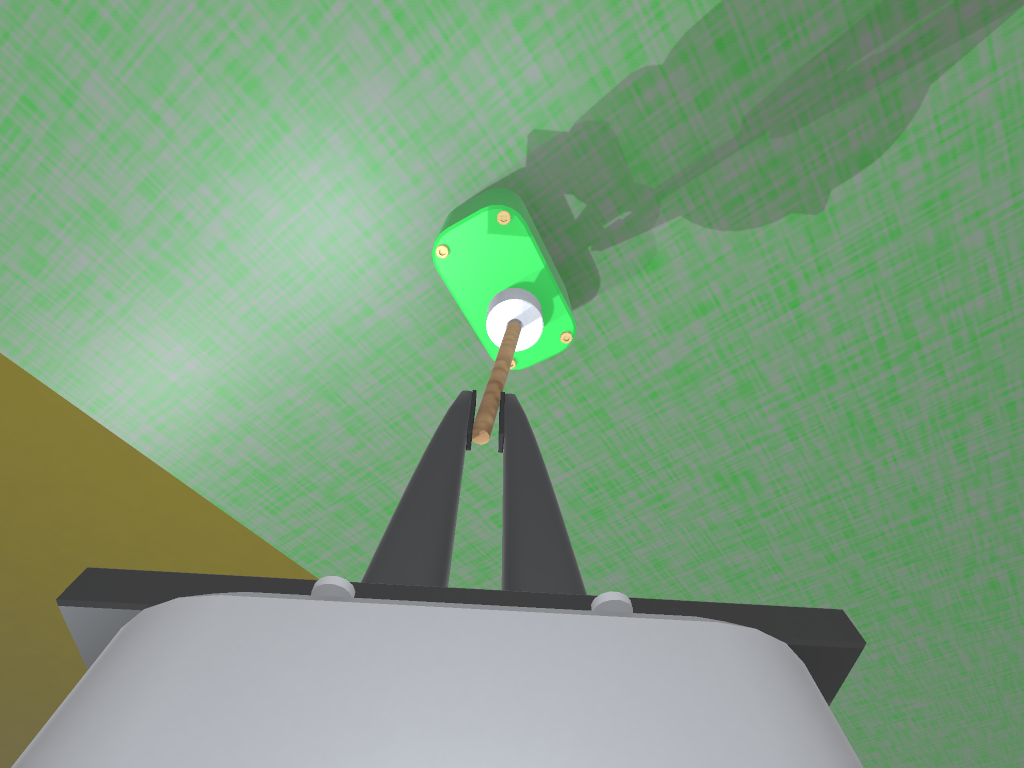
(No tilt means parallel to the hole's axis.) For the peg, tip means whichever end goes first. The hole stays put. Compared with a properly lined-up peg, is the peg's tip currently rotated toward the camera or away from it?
The tip is rotated 3° toward the camera.

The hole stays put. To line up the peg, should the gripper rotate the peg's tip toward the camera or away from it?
Rotate the tip 3° away from the camera.

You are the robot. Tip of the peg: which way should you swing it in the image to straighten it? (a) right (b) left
b
